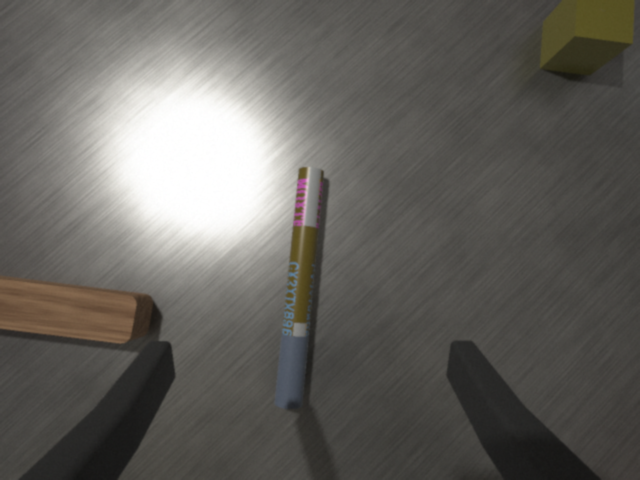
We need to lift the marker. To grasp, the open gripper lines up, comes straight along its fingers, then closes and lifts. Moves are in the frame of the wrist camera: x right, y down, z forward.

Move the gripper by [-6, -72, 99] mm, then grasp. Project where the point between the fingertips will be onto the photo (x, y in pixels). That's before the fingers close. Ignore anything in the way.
[305, 183]

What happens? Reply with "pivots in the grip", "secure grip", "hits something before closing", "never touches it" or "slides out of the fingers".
never touches it
